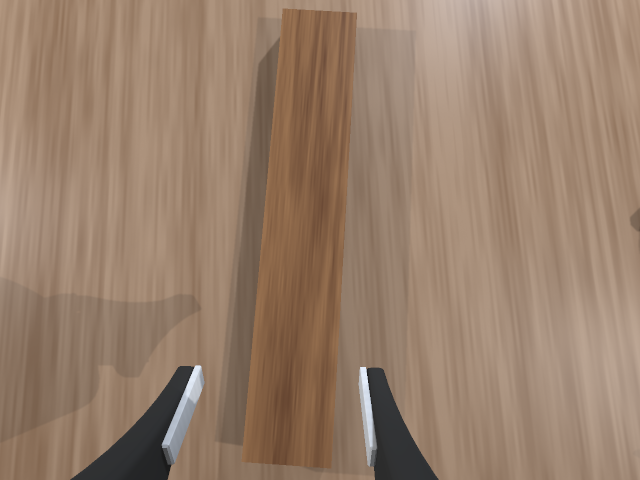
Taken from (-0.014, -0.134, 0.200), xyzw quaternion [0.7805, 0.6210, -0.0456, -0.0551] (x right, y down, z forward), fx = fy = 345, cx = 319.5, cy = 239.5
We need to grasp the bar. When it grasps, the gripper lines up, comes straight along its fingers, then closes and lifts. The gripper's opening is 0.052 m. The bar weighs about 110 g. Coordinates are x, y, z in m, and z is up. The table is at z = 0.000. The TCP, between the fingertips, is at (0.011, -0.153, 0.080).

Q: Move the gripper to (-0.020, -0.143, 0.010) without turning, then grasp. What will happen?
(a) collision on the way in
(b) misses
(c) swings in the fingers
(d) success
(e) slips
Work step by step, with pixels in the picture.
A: Open fingertips: (254, 281) and (349, 282)
Their height above the table: 0.010 m
Way in: clear.
The fingers overlap it by 0.011 m from their tips.
Width at the pads: 0.044 m
Once gripped, the pads press on it head-on.
Weight: about 110 g
Center of mass: (305, 219)
The pads can hold that.
Answer: d
